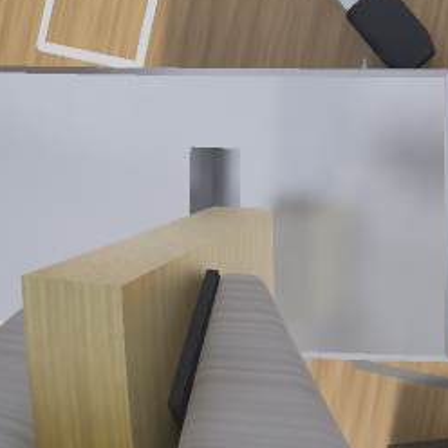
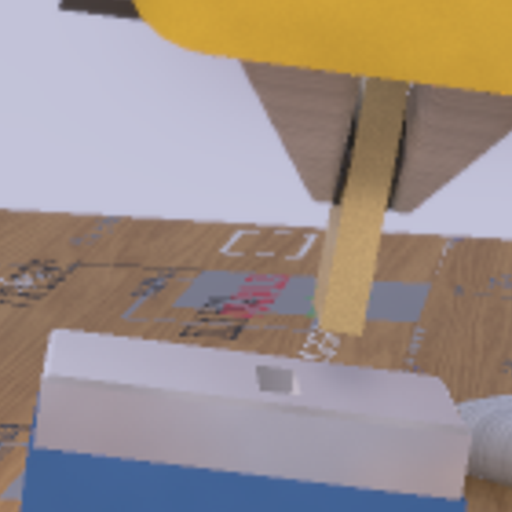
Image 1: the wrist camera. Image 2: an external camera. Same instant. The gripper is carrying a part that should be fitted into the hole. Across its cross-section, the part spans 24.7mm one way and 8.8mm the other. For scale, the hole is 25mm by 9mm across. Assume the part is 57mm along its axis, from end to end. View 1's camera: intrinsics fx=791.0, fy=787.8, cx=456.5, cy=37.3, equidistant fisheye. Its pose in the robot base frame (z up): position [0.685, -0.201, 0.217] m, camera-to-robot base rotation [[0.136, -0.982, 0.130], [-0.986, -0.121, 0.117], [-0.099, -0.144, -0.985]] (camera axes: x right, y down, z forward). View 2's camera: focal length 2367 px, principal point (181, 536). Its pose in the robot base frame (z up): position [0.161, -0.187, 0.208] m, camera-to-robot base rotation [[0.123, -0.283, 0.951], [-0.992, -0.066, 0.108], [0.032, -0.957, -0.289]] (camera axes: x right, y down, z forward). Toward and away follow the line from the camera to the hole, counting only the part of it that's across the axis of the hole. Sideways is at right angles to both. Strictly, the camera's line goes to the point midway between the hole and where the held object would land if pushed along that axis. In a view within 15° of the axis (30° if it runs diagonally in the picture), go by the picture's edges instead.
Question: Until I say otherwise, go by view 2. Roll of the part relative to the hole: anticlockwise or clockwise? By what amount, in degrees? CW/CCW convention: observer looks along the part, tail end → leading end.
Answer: 0 degrees
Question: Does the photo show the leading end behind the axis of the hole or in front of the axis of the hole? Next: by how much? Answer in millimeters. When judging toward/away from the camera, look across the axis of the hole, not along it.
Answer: In front, 7.6 mm
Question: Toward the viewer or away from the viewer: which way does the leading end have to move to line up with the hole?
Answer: Away
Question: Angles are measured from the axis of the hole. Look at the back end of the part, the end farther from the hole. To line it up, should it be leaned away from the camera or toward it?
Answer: Away
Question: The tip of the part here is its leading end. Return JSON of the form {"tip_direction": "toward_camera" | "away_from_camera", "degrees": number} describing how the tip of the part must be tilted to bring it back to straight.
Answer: {"tip_direction": "toward_camera", "degrees": 2}
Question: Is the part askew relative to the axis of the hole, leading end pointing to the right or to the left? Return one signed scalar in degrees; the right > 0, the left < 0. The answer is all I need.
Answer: -2
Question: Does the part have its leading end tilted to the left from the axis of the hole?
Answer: Yes
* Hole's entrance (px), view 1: (214, 220)
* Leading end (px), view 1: (244, 289)
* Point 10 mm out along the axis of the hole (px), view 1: (195, 225)
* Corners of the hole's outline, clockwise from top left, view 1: (190, 146), (240, 148), (240, 294), (190, 291)
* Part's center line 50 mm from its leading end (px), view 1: (115, 401)
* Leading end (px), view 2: (336, 318)
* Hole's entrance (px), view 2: (277, 380)
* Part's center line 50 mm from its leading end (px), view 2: (380, 85)
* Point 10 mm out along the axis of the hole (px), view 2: (284, 335)
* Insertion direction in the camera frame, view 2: [-0.13, 0.95, 0.29]
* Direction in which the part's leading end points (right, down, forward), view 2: [-0.16, 0.93, 0.32]
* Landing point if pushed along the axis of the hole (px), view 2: (324, 394)
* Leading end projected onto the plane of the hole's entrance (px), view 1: (270, 273)
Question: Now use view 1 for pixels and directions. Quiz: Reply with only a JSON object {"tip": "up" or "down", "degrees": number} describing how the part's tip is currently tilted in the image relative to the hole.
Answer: {"tip": "up", "degrees": 3}
